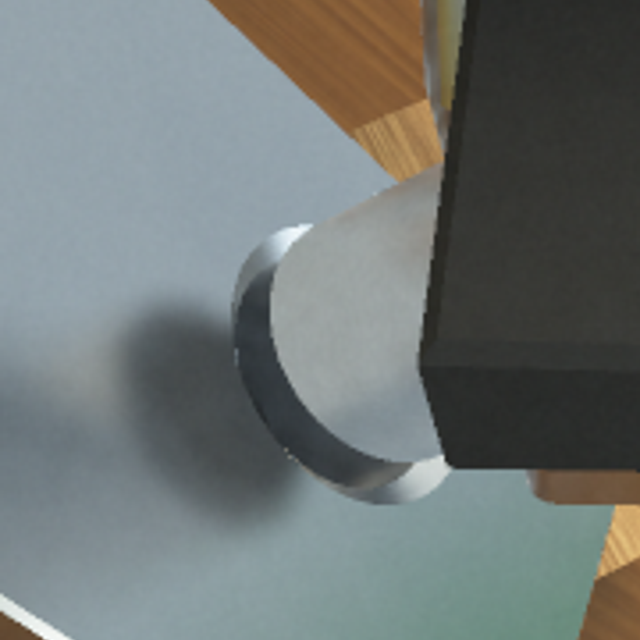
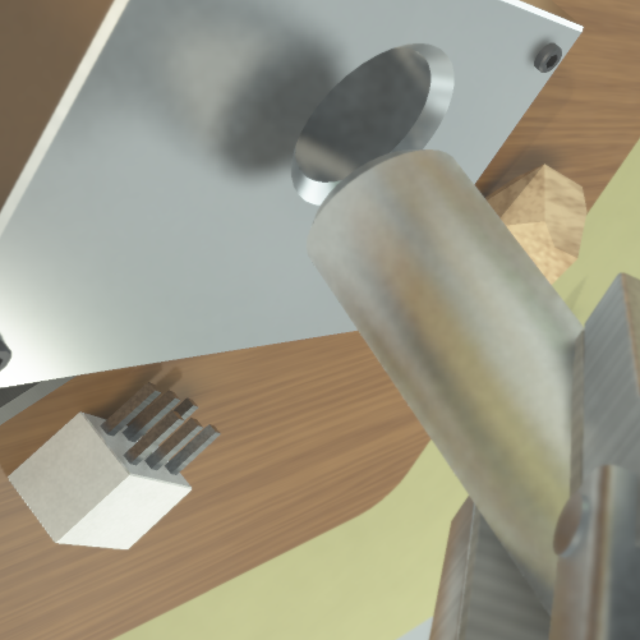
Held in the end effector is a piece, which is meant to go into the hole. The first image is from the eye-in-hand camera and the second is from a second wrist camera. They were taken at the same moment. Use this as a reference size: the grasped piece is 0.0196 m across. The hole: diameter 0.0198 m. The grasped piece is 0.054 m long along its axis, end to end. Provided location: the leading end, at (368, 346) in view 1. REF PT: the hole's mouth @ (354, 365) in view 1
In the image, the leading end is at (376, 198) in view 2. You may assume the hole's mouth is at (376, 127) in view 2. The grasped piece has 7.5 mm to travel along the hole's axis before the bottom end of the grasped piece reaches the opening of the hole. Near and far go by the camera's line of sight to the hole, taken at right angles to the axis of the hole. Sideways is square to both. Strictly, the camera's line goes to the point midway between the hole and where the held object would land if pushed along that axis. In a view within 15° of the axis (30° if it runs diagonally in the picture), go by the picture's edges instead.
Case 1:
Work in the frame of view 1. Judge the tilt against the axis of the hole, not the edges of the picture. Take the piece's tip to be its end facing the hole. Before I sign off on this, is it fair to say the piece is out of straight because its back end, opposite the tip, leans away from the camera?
No
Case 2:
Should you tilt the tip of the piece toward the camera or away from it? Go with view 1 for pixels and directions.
toward
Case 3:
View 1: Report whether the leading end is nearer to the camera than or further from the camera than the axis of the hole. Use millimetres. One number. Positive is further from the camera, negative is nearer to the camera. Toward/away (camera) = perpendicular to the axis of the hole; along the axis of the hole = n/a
-6.1
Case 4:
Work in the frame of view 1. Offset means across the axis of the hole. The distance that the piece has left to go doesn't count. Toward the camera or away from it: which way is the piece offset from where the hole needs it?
Toward
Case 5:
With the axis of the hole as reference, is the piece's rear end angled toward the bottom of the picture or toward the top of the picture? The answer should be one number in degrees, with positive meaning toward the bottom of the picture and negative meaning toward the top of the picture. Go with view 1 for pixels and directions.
0
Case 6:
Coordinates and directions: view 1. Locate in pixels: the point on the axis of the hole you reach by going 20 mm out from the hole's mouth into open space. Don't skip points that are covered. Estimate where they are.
(539, 283)
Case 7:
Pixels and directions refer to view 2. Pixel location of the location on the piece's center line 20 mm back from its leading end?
(473, 333)
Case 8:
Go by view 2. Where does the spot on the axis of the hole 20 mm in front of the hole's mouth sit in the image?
(490, 237)
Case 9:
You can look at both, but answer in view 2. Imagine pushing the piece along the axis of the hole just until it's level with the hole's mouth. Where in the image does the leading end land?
(334, 157)
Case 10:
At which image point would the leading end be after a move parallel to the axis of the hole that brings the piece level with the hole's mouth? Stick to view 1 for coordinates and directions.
(300, 376)
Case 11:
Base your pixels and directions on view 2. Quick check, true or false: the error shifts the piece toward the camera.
True
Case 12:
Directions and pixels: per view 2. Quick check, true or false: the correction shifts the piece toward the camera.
False
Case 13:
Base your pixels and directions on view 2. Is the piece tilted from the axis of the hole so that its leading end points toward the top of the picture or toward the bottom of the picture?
up
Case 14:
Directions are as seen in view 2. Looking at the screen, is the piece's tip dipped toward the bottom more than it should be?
No
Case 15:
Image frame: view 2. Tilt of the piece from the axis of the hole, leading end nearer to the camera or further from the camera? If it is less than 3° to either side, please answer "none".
none
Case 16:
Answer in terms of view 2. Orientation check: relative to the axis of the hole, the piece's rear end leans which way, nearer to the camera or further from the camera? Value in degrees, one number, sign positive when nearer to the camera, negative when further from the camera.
1
